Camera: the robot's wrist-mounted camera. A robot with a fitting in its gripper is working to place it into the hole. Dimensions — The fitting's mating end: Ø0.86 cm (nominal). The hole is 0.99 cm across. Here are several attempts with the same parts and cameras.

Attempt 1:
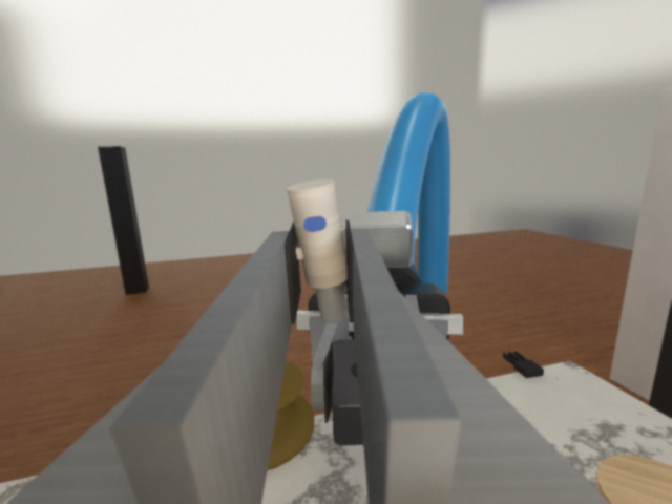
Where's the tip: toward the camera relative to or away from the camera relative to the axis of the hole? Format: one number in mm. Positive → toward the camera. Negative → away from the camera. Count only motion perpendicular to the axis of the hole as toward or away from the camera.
2.8
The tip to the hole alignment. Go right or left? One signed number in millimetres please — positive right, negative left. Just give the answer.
9.9
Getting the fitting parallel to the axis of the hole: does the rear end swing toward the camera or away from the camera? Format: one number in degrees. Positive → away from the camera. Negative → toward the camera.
0
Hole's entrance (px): (364, 369)

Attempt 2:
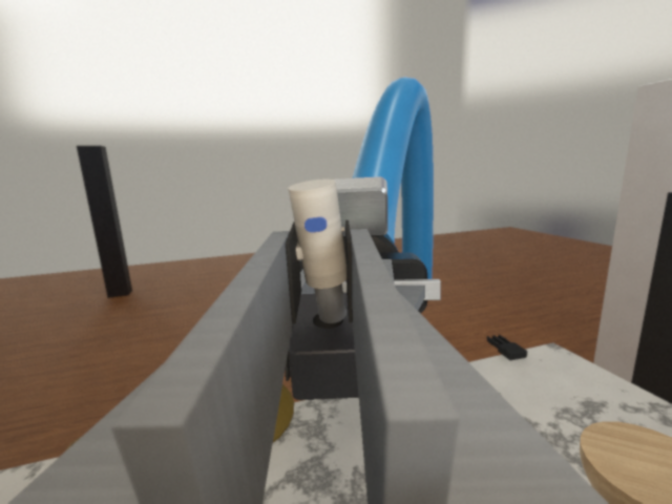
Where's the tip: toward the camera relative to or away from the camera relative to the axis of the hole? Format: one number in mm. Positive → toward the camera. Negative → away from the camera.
-0.7
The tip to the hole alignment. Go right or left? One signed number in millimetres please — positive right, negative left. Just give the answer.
-1.6
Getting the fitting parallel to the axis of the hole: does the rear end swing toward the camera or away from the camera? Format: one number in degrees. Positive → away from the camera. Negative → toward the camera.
1
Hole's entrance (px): (328, 319)

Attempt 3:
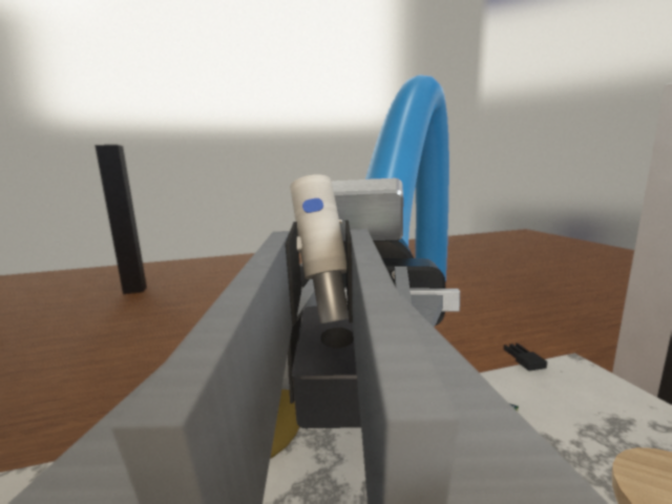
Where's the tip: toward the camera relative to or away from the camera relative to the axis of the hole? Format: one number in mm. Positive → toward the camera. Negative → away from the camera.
-1.3
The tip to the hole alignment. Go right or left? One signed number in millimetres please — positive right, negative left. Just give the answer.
0.6
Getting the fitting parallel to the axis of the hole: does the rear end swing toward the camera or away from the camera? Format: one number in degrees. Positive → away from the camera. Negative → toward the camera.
-33
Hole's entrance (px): (337, 337)
